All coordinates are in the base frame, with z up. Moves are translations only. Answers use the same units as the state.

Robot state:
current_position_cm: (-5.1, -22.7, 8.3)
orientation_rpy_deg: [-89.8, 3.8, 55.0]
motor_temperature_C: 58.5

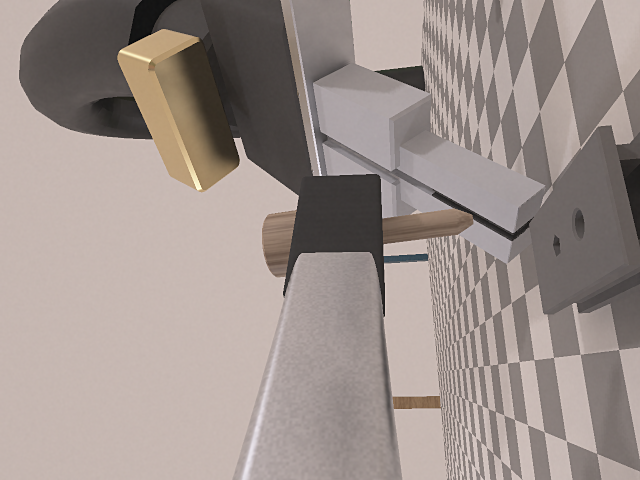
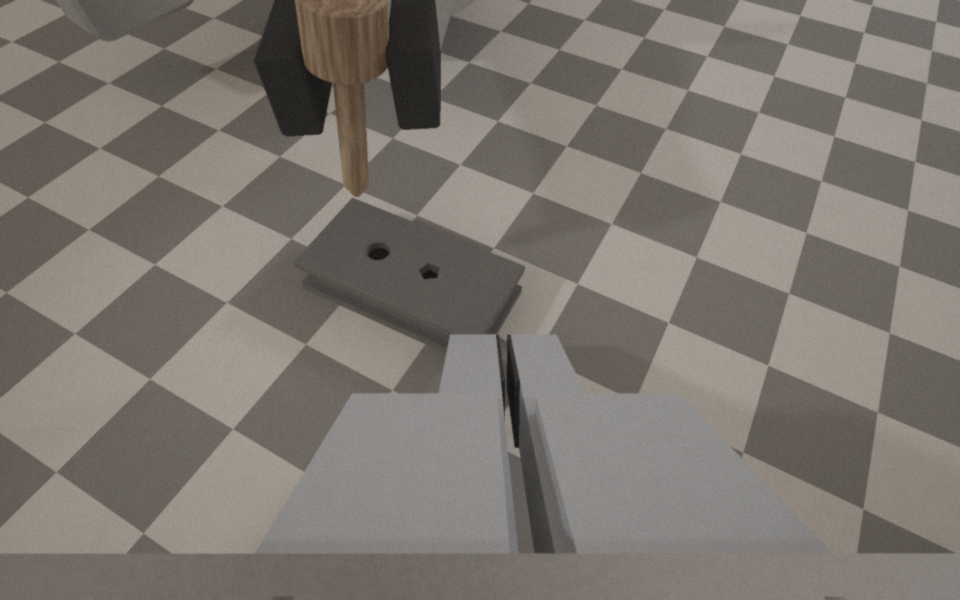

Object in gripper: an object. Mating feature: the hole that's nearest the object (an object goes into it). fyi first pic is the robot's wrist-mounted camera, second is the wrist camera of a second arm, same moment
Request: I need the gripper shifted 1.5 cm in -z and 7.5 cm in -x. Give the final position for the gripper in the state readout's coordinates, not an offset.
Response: (-12.6, -22.7, 6.8)
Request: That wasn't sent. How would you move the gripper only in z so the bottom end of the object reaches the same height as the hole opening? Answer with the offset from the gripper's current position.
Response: (0.0, 0.0, -2.0)
